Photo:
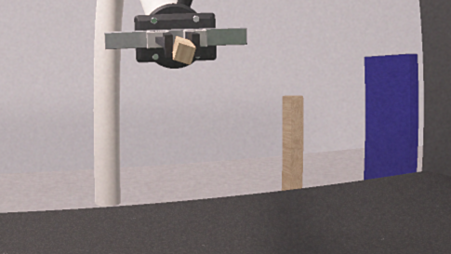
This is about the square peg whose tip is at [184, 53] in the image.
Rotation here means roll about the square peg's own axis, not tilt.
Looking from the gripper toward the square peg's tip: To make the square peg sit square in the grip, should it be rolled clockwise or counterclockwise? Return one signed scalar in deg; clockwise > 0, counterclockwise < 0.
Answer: +19

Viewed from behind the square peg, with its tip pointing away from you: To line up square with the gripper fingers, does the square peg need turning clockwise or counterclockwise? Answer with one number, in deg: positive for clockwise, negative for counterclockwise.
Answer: +19

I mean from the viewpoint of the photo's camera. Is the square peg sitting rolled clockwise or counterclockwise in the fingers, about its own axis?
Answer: Clockwise

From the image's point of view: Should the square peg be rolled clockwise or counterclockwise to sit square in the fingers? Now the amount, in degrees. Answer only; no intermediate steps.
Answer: Counterclockwise, 19 deg
